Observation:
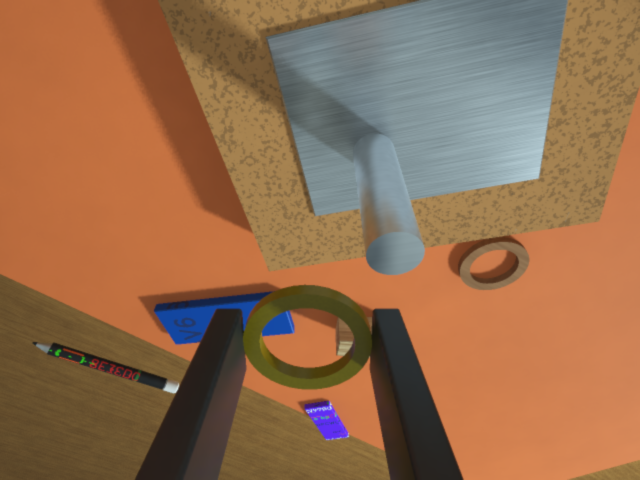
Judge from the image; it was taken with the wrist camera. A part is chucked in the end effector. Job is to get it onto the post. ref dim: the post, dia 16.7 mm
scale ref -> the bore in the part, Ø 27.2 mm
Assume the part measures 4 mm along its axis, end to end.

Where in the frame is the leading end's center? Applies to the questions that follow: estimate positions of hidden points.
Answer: (308, 334)
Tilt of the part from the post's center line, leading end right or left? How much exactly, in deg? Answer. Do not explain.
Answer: 0°
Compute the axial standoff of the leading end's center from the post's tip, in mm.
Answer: 13
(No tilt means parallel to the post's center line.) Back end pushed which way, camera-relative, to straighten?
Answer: Away from the camera.
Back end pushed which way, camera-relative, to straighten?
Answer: Away from the camera.
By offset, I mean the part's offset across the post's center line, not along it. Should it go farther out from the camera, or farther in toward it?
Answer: Farther in toward the camera, 18 mm.
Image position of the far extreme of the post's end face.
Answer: (394, 275)
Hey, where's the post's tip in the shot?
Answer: (395, 254)
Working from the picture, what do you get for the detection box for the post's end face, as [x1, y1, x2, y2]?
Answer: [365, 231, 424, 275]
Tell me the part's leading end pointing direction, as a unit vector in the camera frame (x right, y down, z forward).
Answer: [0.02, -0.49, 0.87]
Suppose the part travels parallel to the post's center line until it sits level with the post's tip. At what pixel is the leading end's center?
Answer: (309, 301)
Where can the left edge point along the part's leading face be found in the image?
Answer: (246, 338)
